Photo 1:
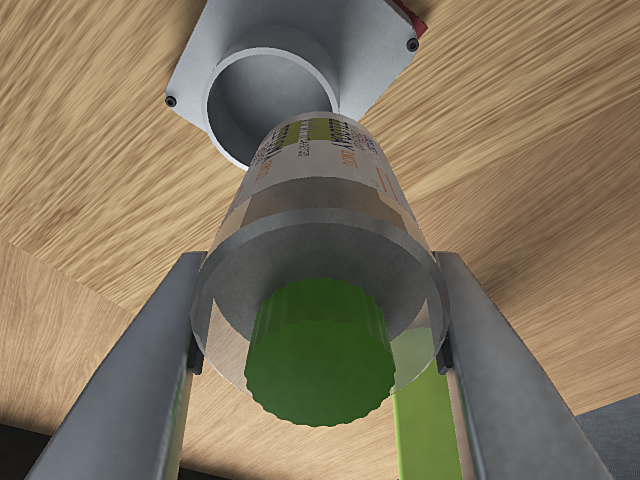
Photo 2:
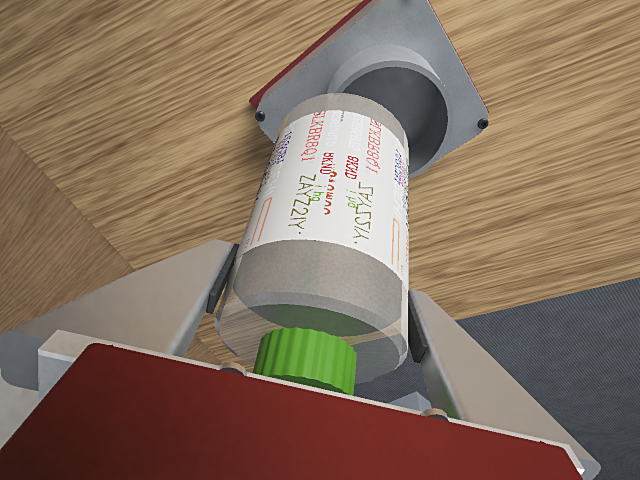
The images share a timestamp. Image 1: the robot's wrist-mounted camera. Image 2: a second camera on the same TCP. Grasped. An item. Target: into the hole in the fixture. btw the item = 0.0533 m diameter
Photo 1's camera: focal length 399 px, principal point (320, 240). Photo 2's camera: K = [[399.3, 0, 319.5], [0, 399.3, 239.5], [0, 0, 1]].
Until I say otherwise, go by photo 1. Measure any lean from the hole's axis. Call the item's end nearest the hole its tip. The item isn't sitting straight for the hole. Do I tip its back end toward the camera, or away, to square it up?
Away
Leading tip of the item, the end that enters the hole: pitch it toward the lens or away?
Toward the lens
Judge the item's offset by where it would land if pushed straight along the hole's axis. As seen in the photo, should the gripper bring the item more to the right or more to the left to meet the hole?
It should bring it more to the left.
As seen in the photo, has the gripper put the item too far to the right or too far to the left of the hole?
It has put it too far to the right.
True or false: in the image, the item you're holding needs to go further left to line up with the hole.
True
